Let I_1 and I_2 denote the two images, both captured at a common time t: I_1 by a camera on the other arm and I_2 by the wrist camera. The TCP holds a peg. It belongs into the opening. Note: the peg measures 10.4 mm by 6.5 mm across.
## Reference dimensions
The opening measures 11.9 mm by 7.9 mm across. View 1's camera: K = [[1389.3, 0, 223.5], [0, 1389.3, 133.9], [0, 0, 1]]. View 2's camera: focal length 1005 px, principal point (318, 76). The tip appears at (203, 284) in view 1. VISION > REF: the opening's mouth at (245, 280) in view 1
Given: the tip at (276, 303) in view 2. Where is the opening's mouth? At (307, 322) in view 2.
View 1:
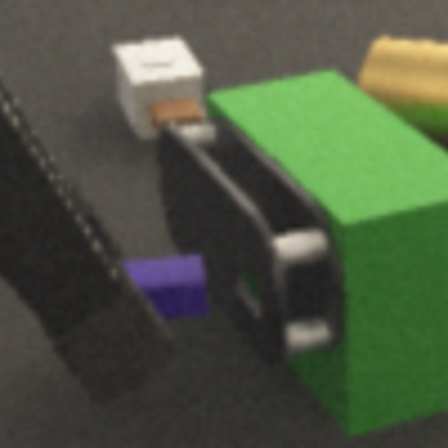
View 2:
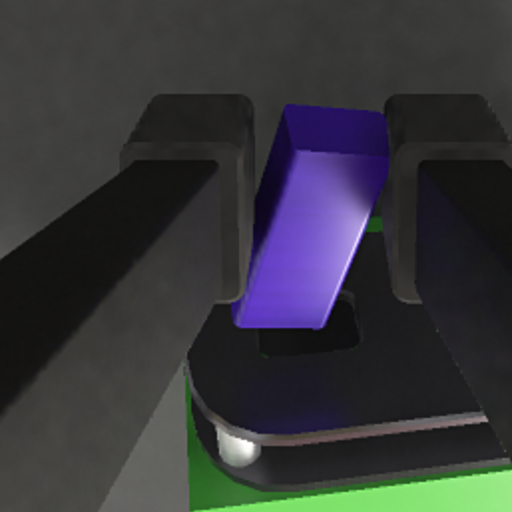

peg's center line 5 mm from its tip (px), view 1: (173, 287)
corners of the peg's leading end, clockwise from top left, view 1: (200, 253), (205, 280), (208, 316), (202, 287)
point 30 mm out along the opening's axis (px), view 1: (76, 320)
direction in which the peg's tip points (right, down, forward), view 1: [0.99, -0.09, 0.07]
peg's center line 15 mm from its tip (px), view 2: (311, 209)
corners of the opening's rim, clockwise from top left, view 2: (255, 301), (351, 290), (362, 345), (260, 356)
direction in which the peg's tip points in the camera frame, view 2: [-0.26, 0.77, 0.59]
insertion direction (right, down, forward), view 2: [0.00, 0.77, 0.64]
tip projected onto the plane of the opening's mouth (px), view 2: (278, 351)
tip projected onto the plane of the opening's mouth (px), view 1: (253, 272)

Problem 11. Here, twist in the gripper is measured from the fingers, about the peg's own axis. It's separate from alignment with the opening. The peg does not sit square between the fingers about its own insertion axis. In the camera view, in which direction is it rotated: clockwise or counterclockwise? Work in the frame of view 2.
Counterclockwise

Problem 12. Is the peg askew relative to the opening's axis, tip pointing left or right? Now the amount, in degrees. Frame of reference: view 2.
15° left

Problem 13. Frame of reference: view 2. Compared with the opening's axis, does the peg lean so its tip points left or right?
left

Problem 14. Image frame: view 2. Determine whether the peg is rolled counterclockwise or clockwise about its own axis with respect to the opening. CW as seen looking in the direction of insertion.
counterclockwise

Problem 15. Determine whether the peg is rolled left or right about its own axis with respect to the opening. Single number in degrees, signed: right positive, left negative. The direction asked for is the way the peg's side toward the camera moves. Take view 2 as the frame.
+3

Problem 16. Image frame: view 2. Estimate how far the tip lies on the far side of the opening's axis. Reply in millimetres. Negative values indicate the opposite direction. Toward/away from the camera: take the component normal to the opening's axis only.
-3.8

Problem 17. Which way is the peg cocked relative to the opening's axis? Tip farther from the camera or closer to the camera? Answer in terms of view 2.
closer
